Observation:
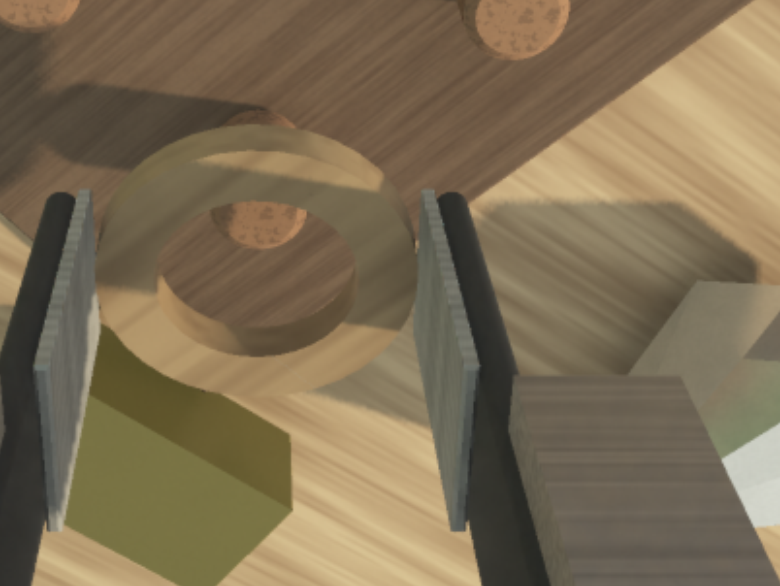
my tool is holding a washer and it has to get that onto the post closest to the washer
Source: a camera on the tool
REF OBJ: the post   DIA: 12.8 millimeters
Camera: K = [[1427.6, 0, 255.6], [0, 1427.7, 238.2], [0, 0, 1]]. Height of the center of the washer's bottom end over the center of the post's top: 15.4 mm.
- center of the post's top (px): x=258, y=213
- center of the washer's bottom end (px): x=256, y=253
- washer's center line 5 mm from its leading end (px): x=256, y=280
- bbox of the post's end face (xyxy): [220, 179, 297, 245]
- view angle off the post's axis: 31°
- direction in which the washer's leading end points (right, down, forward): [0.00, -0.63, 0.78]
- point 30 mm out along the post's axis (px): x=258, y=349
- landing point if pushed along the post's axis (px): x=256, y=190
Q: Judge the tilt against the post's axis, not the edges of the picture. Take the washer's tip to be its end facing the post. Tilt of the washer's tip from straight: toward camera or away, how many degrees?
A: Toward, 7°
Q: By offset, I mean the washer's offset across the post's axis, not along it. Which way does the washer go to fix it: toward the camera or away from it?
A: Away from the camera, 3.5 mm.
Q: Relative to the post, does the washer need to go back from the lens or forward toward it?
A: Back from the lens, 3.5 mm.
